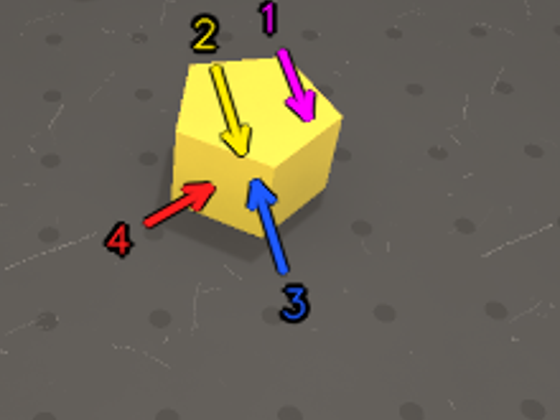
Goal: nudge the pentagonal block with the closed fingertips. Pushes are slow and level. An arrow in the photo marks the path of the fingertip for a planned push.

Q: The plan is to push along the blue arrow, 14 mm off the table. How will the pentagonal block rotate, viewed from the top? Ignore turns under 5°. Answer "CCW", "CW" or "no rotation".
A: no rotation

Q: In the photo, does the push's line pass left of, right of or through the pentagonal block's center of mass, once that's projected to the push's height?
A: Through it

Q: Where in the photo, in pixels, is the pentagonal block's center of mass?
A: [248, 142]

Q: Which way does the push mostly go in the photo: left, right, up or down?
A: up
